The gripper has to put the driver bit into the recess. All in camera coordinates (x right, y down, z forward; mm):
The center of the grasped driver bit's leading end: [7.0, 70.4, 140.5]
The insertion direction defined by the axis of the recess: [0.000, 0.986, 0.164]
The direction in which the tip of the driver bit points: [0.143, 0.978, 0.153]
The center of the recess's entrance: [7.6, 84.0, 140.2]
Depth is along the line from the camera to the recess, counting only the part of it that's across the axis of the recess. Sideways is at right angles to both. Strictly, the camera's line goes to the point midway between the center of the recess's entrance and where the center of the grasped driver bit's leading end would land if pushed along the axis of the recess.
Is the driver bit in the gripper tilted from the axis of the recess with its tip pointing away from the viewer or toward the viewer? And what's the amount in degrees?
0°

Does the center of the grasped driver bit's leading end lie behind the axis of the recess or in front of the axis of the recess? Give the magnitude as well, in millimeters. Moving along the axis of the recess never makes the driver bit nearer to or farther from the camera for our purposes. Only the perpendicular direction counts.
2.4 mm behind

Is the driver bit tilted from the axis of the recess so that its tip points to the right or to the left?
right

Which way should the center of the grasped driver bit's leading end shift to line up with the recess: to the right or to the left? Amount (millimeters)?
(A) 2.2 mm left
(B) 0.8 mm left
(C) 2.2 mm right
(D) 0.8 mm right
D
